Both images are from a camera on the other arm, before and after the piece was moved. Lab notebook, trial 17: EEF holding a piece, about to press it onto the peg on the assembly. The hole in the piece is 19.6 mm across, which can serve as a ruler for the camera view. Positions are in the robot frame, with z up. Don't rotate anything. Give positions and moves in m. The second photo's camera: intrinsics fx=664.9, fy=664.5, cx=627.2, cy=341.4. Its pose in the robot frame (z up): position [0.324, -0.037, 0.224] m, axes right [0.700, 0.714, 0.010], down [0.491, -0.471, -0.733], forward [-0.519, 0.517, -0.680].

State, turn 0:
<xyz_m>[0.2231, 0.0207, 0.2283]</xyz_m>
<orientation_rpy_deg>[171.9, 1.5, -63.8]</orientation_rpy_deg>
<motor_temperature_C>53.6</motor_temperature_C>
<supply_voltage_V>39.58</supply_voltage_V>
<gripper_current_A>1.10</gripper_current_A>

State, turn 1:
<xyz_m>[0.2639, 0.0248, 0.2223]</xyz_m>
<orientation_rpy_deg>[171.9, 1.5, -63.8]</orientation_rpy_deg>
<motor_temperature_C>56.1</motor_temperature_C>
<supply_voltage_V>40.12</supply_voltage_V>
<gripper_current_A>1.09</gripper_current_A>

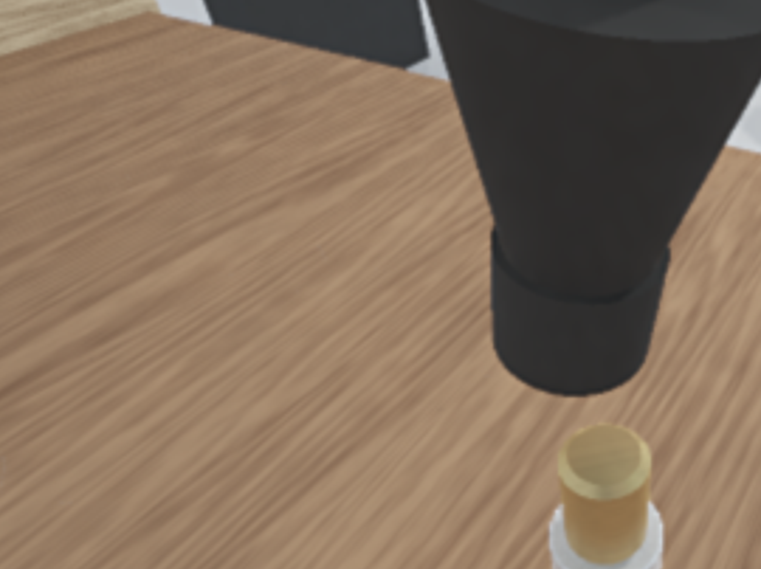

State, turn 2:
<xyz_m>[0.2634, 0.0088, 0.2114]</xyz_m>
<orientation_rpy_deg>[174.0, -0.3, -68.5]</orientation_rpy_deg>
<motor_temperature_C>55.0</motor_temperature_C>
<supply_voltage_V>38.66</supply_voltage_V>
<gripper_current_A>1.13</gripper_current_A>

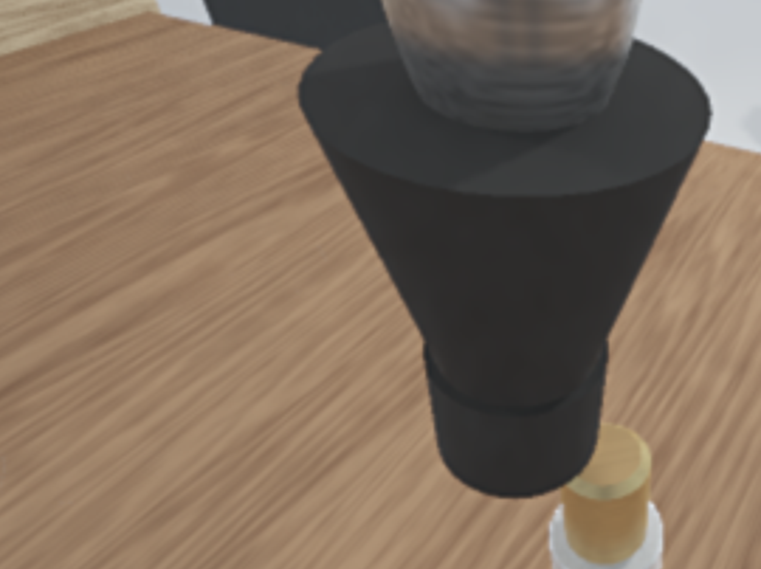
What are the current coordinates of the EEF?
[0.2634, 0.0088, 0.2114]
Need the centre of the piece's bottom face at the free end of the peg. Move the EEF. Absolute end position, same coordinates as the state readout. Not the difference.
[0.2709, 0.0232, 0.1982]
